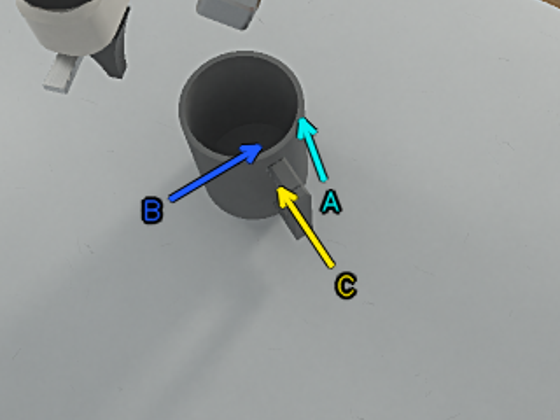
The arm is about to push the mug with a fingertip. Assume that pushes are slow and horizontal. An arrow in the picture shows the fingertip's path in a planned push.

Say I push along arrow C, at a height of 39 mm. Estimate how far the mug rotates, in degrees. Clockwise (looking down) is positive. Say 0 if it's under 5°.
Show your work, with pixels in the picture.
The push goes from [331, 265] to [280, 190].
In the picture, it goes mostly up.
The center of mass is at [255, 151].
The push's line passes through the center of mass.
Pushing up, through the center of mass, slides it with almost no turn.
Answer: 0
